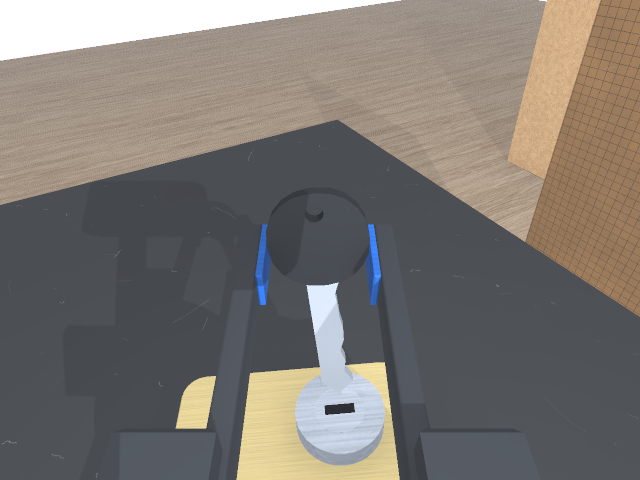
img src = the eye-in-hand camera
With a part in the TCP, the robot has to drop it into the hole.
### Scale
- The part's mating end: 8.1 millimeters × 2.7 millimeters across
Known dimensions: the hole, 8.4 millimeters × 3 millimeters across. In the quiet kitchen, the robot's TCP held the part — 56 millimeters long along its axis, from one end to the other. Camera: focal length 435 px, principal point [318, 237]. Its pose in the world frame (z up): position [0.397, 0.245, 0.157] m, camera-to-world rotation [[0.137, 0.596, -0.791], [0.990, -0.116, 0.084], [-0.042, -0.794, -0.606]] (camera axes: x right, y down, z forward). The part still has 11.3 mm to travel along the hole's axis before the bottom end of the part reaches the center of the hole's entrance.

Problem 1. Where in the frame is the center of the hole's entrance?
[339, 408]
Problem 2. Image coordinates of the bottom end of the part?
[339, 385]
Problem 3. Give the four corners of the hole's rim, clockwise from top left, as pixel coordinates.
[324, 405], [353, 402], [355, 412], [325, 415]
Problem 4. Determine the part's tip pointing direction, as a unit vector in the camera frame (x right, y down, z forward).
[0.13, 0.89, 0.45]
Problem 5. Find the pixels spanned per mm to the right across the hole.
3.5
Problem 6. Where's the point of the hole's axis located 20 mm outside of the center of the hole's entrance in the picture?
[338, 365]
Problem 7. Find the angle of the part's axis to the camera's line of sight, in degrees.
44.5
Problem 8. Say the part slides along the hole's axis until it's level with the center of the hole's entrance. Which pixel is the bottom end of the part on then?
[339, 409]
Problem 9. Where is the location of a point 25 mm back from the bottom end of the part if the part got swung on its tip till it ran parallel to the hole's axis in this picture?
[337, 323]
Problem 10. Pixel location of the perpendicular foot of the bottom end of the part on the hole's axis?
[339, 385]
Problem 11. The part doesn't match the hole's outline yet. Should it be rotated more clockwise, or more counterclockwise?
It should be rotated more counterclockwise.
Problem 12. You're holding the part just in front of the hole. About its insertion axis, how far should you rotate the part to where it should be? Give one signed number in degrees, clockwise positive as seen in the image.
-4.0°
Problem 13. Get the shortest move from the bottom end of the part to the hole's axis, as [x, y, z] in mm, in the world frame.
[-0.1, 0.1, 0.0]
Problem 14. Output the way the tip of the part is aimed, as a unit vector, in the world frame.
[0.19, 0.06, -0.98]
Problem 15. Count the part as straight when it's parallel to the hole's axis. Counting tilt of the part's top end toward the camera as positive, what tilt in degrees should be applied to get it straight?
10.5°
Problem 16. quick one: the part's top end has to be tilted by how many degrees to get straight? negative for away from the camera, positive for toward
+10.5°
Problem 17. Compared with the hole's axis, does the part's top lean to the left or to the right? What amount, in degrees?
5.0° left
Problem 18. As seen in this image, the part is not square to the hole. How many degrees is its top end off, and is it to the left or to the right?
5.0 degrees, to the left
